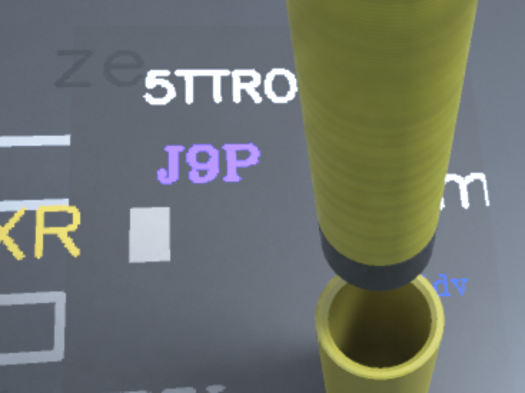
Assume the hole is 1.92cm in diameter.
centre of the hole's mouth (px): (380, 317)
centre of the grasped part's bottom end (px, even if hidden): (377, 240)
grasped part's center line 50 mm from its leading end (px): (381, 63)
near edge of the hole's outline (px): (378, 366)
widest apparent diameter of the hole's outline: 104 px
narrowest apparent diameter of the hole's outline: 96 px
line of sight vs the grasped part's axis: 23 degrees
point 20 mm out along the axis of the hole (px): (382, 274)
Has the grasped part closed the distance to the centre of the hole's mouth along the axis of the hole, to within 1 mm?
no
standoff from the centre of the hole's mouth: 18 mm
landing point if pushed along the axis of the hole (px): (376, 283)
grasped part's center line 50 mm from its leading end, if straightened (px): (383, 44)
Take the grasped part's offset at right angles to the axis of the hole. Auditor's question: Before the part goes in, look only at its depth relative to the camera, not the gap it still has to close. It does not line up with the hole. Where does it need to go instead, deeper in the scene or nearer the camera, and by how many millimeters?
Nearer the camera, 7 mm
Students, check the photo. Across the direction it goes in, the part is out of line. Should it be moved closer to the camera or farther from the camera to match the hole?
Closer
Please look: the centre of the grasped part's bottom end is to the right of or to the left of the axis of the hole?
left
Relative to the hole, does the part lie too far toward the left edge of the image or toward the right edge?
It lies too far toward the left edge.
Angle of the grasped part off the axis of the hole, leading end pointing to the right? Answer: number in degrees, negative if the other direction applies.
0
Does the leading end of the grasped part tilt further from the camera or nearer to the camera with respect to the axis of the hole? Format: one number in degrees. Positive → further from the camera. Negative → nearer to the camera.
3
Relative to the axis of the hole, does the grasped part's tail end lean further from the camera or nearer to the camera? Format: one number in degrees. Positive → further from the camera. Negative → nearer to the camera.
-3
